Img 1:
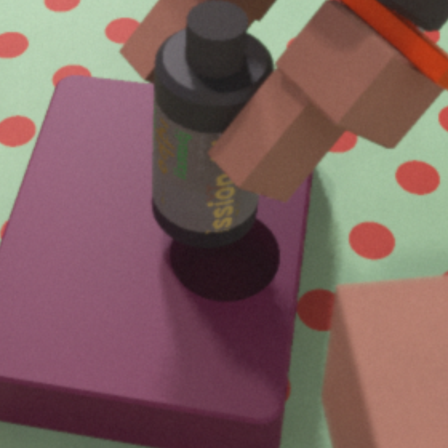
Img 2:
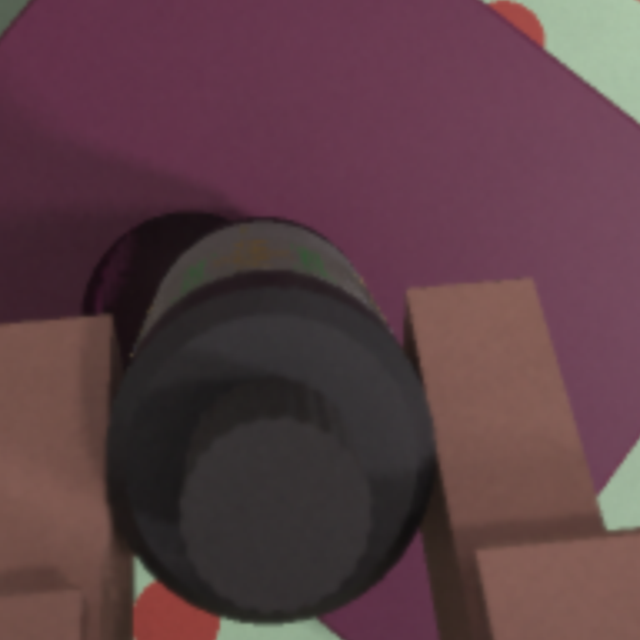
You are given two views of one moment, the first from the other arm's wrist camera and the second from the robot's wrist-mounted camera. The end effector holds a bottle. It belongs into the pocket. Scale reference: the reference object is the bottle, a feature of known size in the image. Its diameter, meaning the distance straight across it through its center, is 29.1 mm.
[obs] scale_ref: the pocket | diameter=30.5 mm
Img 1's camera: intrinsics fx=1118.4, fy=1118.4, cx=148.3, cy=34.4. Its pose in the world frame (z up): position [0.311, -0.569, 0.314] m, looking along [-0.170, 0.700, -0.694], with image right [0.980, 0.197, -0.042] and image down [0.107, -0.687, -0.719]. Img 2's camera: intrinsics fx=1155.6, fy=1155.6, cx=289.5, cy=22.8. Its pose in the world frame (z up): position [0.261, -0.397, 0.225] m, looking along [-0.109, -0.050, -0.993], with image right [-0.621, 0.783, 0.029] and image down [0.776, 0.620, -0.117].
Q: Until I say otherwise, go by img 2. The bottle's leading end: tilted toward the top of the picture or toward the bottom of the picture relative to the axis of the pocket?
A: up
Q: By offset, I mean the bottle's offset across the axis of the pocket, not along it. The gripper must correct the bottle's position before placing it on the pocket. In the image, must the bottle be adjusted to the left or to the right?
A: To the left
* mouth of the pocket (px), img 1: (224, 254)
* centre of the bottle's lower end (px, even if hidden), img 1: (204, 209)
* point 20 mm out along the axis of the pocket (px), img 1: (225, 209)
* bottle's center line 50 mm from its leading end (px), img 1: (213, 79)
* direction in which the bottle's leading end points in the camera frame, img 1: [-0.01, 0.75, 0.66]
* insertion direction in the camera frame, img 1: [0.04, 0.72, 0.69]
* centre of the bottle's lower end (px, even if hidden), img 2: (261, 322)
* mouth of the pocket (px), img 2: (188, 319)
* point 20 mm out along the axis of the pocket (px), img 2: (178, 341)
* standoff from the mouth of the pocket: 8.3 mm
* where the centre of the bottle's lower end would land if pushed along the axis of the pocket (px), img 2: (261, 314)
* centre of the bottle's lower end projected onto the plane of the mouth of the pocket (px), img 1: (204, 228)
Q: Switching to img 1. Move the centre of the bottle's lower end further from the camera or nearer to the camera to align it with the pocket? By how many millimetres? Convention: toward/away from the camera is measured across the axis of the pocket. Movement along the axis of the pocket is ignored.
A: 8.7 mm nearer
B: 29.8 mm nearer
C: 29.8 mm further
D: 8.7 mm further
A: A
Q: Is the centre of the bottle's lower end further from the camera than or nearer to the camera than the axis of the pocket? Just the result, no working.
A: further
